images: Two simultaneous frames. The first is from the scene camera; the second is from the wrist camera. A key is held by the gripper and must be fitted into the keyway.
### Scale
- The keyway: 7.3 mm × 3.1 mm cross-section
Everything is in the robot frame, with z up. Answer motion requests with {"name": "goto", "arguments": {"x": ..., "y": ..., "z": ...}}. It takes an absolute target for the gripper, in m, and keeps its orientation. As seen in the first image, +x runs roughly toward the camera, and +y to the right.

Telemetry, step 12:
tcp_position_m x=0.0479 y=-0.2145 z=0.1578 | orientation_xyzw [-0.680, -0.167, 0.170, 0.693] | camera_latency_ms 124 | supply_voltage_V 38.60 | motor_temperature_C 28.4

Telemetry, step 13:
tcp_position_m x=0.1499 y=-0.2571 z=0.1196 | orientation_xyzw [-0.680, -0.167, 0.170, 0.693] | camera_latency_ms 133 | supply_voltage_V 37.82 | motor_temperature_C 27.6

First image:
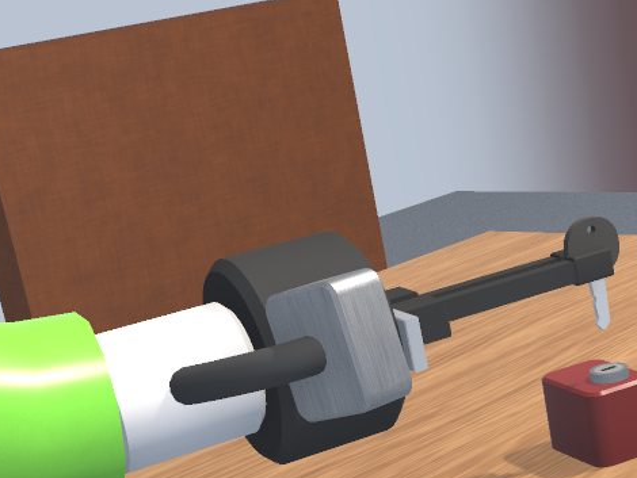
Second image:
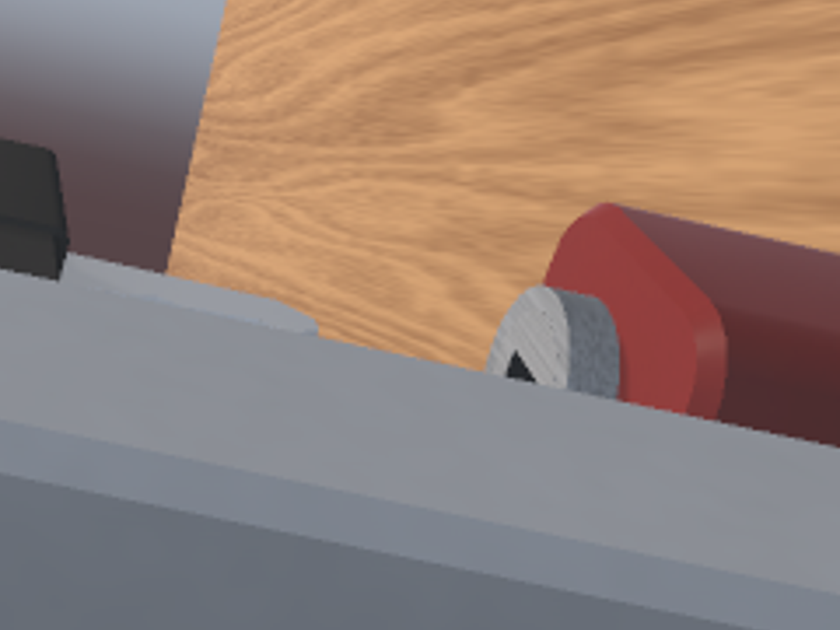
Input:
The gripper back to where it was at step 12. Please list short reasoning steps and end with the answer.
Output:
Now at x=0.1499 y=-0.2571 z=0.1196
Move by x=-0.1020 y=0.0426 z=0.0382
x: 0.1499 - 0.1020 = 0.0479
y: -0.2571 + 0.0426 = -0.2145
z: 0.1196 + 0.0382 = 0.1578
So: {"name": "goto", "arguments": {"x": 0.0479, "y": -0.2145, "z": 0.1578}}
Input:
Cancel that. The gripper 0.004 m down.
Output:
{"name": "goto", "arguments": {"x": 0.1499, "y": -0.2571, "z": 0.1156}}
